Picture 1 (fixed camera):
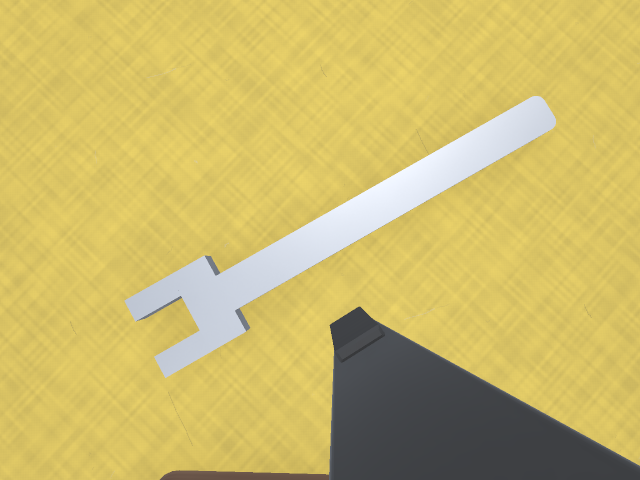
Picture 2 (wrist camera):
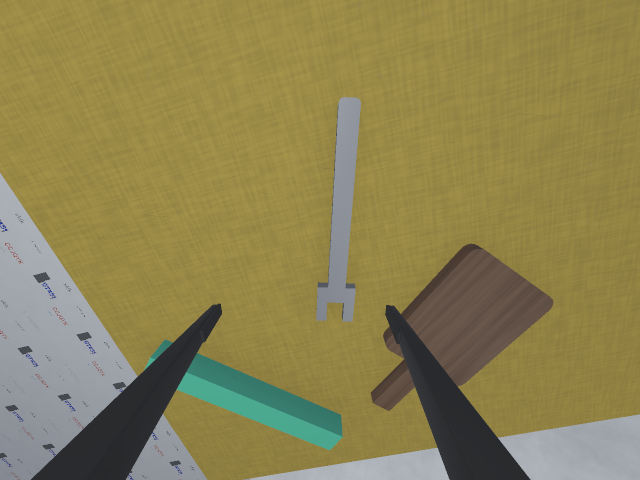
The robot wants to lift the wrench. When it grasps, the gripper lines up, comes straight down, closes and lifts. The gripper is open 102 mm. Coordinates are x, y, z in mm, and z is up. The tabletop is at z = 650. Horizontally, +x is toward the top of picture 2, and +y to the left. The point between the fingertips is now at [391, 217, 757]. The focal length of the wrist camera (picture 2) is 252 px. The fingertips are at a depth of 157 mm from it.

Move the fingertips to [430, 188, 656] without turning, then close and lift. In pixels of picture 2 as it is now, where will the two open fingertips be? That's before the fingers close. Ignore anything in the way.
[286, 209] and [394, 210]

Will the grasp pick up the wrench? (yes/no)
yes
